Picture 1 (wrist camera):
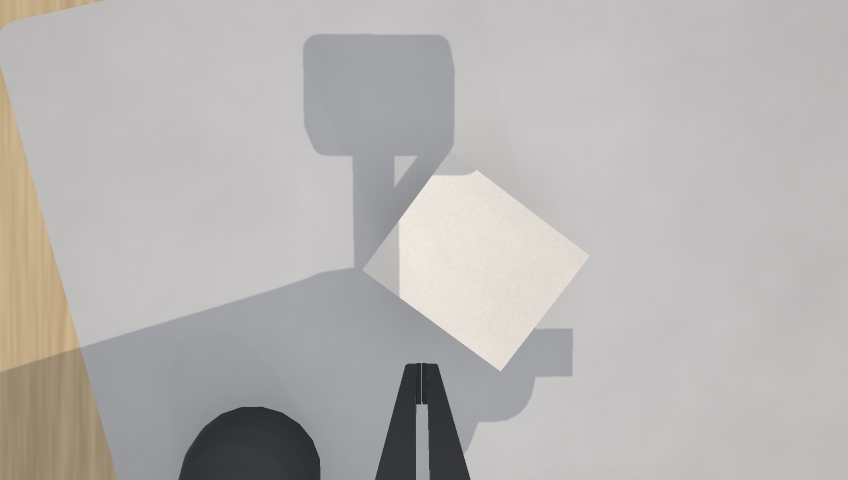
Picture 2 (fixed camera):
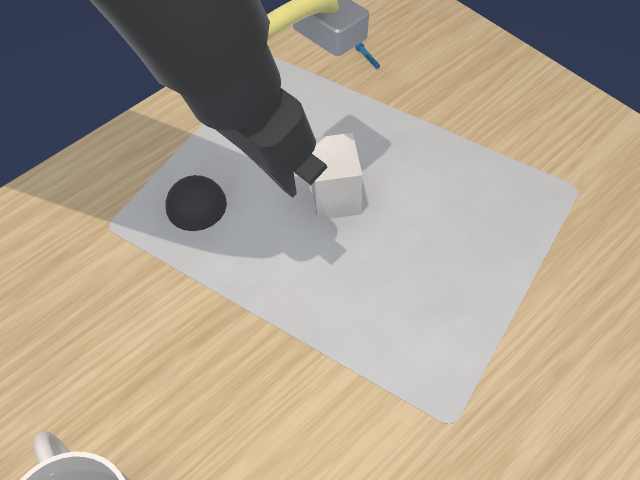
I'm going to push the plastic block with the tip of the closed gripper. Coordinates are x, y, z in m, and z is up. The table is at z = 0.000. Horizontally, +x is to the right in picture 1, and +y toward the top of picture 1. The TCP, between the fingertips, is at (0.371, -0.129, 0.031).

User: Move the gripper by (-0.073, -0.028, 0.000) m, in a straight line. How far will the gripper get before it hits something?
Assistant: All the way

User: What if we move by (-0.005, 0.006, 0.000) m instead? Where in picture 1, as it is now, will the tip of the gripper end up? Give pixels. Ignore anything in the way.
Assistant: (406, 353)
